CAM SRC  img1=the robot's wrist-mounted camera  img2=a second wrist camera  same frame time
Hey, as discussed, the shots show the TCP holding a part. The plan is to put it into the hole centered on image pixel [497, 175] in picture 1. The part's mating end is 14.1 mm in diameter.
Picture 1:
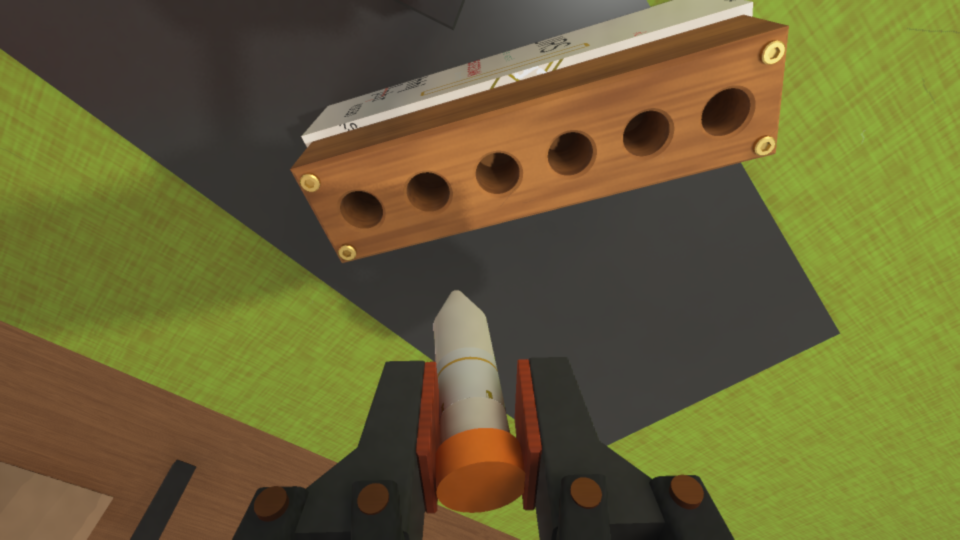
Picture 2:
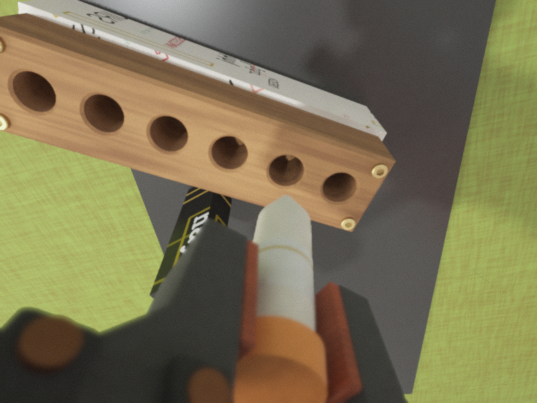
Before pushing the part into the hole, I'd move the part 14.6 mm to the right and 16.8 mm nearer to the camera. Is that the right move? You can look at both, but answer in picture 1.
Not yet. Tilt the part's tail end 6.0° to the left, pivoting on its leading end. Then make that move, and guide it straight in.

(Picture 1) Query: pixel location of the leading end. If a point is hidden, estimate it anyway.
(456, 295)

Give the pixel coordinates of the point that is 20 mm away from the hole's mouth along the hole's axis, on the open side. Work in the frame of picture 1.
(501, 201)

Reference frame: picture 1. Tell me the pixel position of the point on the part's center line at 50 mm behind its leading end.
(477, 450)

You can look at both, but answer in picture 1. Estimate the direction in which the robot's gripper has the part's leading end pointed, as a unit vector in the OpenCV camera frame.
[-0.13, -0.57, 0.81]

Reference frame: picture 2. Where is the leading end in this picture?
(286, 200)

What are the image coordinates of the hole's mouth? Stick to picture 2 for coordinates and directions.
(229, 154)

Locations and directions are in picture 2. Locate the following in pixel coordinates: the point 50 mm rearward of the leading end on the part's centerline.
(273, 346)

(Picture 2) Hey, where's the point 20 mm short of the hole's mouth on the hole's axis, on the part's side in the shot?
(224, 178)

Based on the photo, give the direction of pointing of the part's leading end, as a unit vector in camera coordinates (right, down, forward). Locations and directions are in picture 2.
[0.09, -0.50, 0.86]

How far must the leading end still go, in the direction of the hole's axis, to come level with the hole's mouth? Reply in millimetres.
44.4 mm

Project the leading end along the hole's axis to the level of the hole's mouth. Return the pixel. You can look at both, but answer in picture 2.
(281, 140)

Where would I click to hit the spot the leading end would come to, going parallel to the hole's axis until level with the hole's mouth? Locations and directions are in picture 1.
(458, 219)
